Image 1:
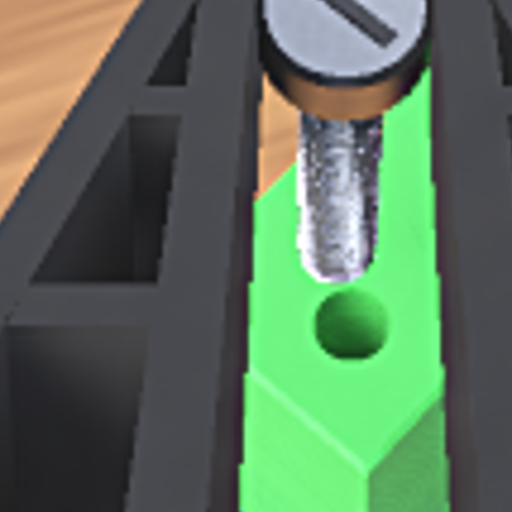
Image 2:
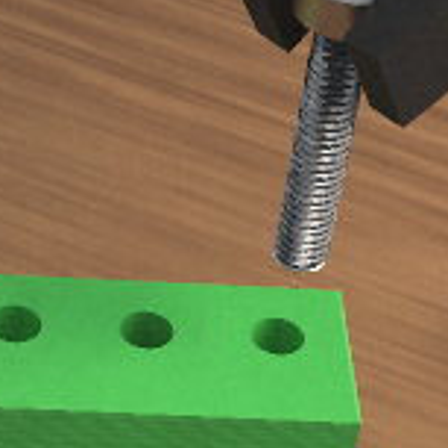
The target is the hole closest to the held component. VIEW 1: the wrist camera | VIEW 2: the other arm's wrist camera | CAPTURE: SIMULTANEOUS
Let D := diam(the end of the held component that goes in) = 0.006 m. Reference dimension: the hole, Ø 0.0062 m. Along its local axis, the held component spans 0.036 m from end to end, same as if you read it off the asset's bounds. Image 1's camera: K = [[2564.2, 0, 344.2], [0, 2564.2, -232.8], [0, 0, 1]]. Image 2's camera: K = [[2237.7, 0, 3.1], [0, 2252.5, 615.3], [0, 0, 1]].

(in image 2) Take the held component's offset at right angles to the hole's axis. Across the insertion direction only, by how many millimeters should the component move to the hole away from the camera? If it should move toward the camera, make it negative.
+1.1 mm

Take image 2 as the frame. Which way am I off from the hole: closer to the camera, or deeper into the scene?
Closer to the camera.

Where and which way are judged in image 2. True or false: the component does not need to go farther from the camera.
False
